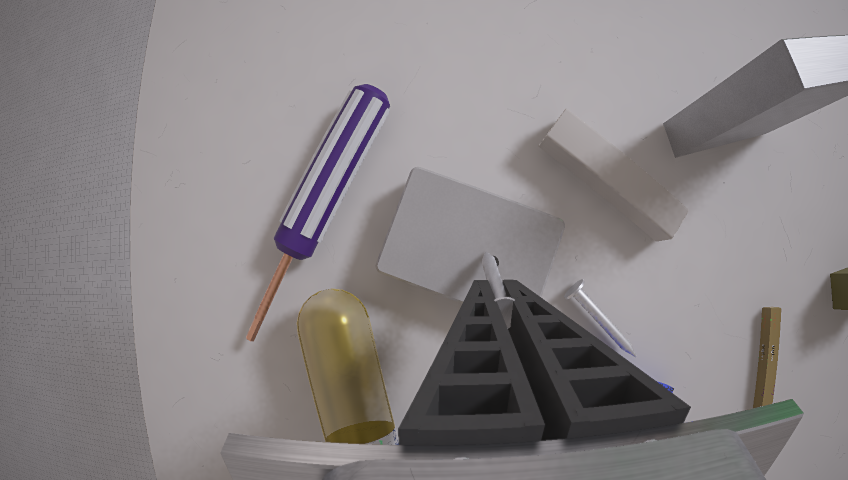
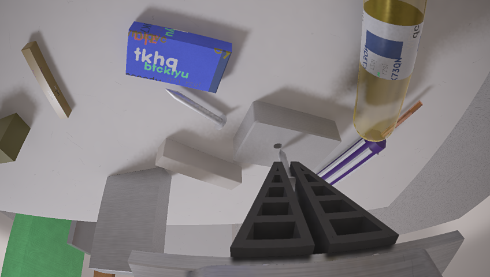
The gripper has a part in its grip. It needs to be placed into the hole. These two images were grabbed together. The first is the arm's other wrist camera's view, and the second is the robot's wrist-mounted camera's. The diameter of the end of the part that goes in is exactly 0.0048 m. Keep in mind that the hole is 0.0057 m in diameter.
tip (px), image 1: (485, 252)
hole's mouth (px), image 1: (491, 262)
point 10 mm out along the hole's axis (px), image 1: (494, 262)
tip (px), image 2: (280, 149)
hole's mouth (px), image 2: (277, 146)
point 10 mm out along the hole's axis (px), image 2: (279, 159)
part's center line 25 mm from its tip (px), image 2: (285, 169)
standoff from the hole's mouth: 0 mm
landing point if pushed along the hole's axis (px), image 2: (280, 149)
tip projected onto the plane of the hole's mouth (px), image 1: (485, 252)

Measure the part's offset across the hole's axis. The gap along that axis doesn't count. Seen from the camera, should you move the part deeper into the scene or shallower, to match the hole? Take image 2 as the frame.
Shallower

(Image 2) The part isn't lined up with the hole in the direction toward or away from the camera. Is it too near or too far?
Too far

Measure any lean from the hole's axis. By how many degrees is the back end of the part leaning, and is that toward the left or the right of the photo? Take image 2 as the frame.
3.2°, toward the right.

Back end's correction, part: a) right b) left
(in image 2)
b

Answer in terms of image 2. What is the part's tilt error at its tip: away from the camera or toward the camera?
The tip is off by 27.8° away from the camera.

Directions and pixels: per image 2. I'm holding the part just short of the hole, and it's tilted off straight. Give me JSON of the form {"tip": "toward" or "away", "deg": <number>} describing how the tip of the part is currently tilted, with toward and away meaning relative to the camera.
{"tip": "away", "deg": 27.8}
